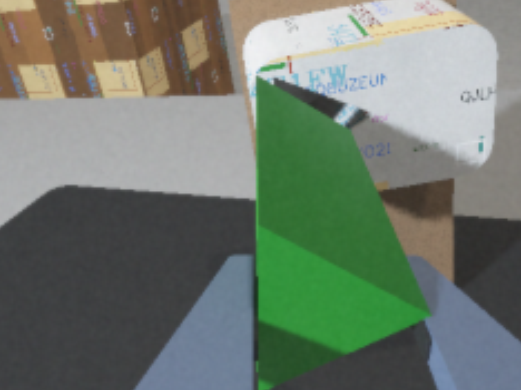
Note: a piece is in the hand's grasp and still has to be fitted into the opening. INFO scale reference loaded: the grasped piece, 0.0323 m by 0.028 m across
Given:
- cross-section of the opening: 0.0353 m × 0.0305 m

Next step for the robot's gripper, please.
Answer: Swing the piece's back end 5° away from the viewer, pivoting on its tip. Twist it 9° anticlockwise, as seen from its back end. Move the piece 7.6 mm to the right and 7.3 mm away from the viewer. Then slide it straight in.
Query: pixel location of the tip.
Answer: (287, 129)
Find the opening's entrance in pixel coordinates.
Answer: (311, 124)
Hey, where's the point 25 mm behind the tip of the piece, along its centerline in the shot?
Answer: (292, 158)
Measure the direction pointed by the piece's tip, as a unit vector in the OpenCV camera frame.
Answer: [0.00, -0.48, 0.88]
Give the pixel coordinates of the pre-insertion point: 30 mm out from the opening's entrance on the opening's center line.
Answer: (326, 163)
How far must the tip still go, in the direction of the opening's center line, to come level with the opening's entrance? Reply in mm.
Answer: 15.2 mm
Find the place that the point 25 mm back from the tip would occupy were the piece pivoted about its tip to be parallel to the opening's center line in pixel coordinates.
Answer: (297, 165)
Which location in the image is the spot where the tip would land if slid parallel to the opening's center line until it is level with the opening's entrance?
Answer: (282, 111)
